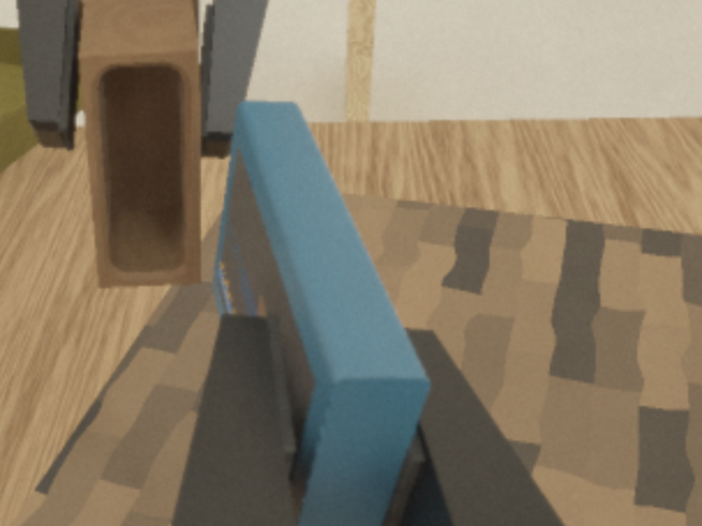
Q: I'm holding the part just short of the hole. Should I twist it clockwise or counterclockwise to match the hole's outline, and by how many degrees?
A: Counterclockwise, 6 degrees.
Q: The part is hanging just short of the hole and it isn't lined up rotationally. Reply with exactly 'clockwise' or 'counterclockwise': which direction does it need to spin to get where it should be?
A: counterclockwise
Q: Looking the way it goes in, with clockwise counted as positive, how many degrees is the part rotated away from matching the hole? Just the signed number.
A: +6
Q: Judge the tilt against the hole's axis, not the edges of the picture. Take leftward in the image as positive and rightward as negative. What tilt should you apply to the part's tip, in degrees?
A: -3°
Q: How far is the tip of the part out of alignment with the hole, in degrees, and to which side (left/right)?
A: 3 degrees, left
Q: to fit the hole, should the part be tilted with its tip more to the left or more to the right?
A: right
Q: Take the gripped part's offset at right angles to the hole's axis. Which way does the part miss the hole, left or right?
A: right
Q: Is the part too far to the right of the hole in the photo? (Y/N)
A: Y
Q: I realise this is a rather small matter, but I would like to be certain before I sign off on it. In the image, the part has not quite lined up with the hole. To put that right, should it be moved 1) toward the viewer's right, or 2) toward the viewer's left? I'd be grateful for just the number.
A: 2
